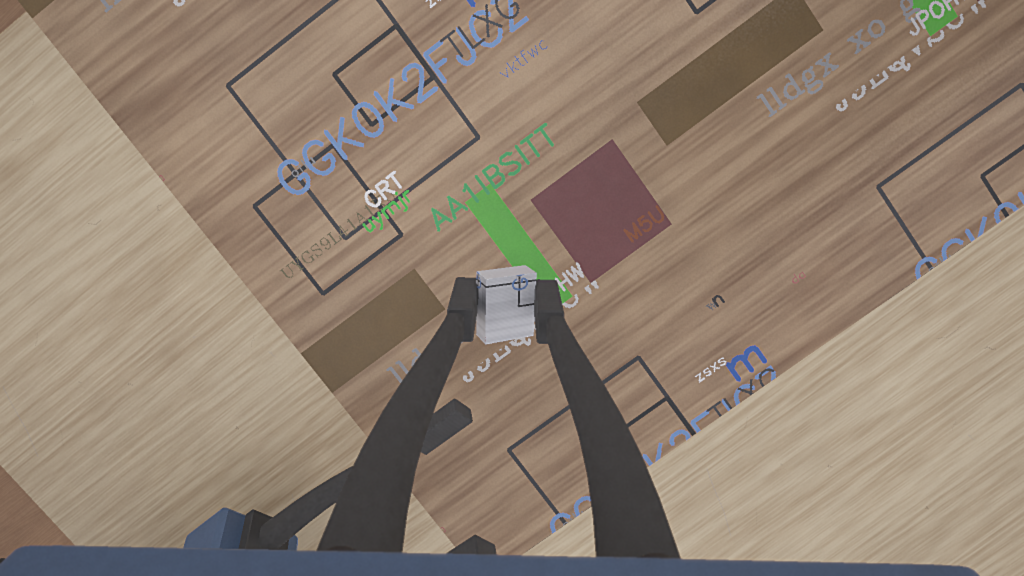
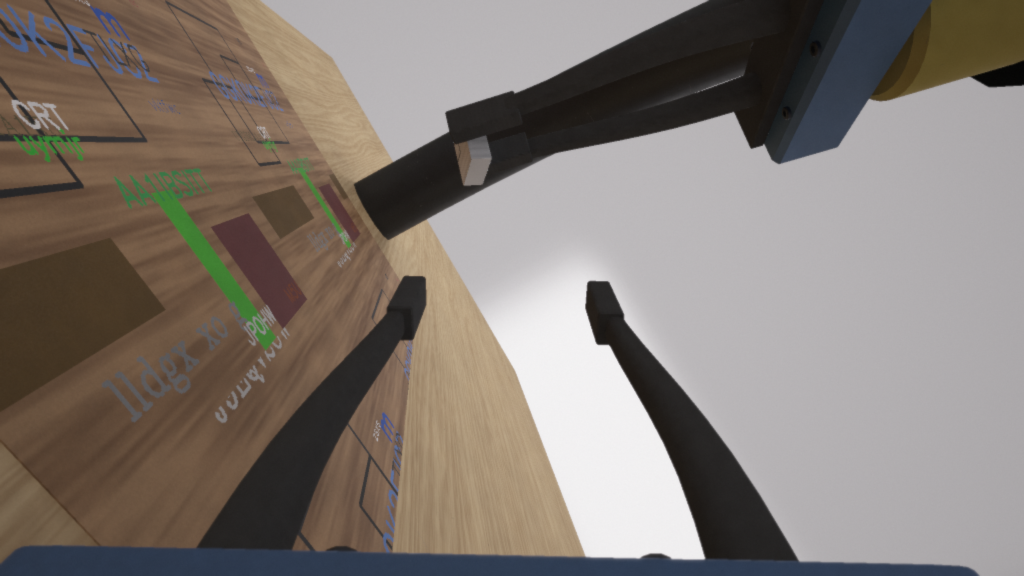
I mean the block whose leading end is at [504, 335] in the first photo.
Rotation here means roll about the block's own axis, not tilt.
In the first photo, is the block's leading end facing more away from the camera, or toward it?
away

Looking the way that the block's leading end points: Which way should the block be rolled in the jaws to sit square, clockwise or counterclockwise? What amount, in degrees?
25 deg clockwise

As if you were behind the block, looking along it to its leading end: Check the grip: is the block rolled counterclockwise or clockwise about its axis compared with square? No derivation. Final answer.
counterclockwise

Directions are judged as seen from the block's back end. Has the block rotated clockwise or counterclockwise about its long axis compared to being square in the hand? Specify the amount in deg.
25 deg counterclockwise

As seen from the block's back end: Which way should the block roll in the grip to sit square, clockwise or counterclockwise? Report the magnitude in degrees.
25 deg clockwise
